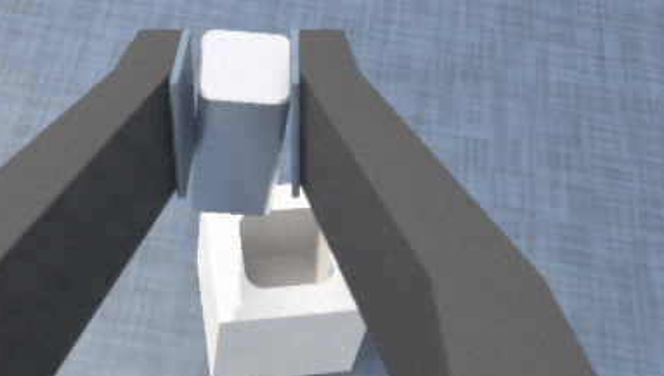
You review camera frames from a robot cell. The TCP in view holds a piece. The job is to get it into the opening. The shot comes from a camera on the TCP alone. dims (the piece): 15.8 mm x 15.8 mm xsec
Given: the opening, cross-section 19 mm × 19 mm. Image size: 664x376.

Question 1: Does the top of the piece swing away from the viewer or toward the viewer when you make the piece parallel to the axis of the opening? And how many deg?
0°

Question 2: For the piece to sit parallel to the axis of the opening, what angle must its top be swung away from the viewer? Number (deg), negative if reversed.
0

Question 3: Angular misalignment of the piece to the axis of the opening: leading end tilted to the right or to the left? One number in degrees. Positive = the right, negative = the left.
0

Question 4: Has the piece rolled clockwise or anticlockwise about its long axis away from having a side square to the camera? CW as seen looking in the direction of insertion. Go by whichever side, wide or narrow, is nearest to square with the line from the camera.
anticlockwise

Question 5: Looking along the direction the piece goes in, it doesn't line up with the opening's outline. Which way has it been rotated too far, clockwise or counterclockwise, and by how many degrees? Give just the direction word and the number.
clockwise 10

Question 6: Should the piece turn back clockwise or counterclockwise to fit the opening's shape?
counterclockwise
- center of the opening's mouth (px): [285, 246]
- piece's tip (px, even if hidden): [233, 182]
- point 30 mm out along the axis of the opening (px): [302, 165]
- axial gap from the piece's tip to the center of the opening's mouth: 21.2 mm
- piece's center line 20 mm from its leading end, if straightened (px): [240, 120]
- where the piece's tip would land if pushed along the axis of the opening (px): [226, 238]
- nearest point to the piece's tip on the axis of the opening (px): [296, 191]
